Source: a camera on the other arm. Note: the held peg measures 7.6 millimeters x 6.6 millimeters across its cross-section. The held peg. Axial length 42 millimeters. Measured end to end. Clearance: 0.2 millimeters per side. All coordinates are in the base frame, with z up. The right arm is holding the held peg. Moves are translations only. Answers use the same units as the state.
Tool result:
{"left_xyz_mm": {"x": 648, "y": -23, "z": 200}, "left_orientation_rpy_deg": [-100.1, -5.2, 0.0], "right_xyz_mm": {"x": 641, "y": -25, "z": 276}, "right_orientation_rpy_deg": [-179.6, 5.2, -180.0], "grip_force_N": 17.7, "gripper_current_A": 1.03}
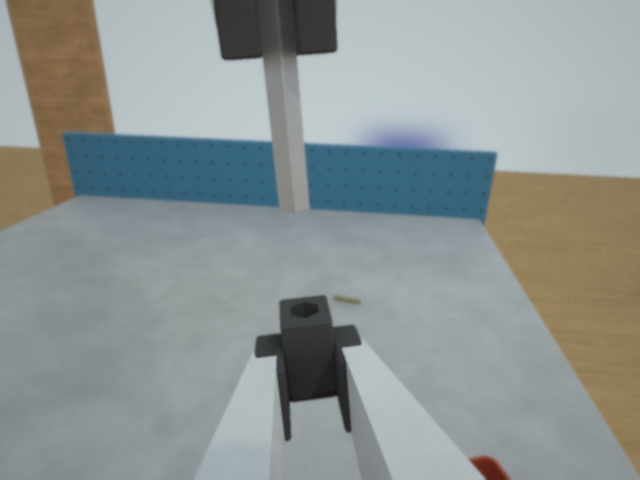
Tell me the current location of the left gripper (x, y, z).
{"x": 648, "y": -23, "z": 200}
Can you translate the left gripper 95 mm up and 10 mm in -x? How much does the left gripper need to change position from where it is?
{"x": -10, "y": 0, "z": 95}
